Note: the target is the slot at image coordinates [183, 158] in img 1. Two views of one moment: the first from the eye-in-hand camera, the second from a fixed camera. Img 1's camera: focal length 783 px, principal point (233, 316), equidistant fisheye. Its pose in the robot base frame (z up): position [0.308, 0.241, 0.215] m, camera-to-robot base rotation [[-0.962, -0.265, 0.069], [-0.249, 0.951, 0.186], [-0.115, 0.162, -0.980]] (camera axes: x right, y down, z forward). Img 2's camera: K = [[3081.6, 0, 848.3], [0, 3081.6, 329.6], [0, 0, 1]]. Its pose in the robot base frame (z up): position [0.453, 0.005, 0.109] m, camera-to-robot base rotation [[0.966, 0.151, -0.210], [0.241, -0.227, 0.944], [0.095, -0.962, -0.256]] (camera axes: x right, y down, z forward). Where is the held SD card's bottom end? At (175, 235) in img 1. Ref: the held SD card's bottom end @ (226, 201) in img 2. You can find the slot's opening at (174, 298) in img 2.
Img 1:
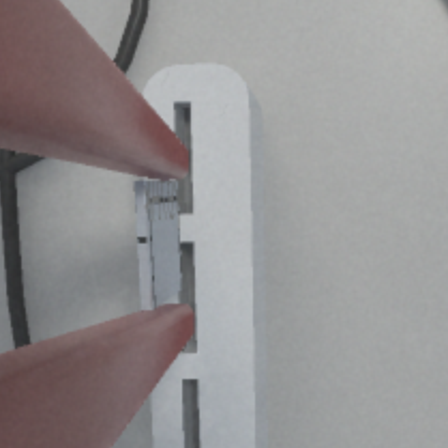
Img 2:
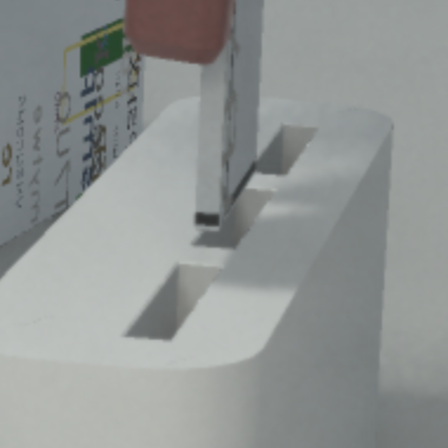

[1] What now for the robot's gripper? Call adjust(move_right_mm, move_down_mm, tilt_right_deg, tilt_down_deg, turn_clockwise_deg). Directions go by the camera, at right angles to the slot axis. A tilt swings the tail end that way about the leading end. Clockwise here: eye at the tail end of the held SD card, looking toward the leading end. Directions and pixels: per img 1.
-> adjust(1.0, -17.3, 0, 0, 1)
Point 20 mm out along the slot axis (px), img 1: (165, 154)
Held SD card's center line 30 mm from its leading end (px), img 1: (145, 245)
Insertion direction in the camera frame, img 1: [0.11, -0.16, 0.98]
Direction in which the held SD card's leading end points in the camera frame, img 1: [0.11, -0.16, 0.98]
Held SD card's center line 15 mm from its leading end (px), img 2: (233, 38)
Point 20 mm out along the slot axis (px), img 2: (184, 70)
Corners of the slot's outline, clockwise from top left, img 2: (179, 261), (222, 265), (170, 340), (122, 336)
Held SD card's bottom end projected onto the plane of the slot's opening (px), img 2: (223, 253)
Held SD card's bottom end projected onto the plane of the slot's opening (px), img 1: (179, 234)

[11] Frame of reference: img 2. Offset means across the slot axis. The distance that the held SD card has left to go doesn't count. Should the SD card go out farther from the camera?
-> No
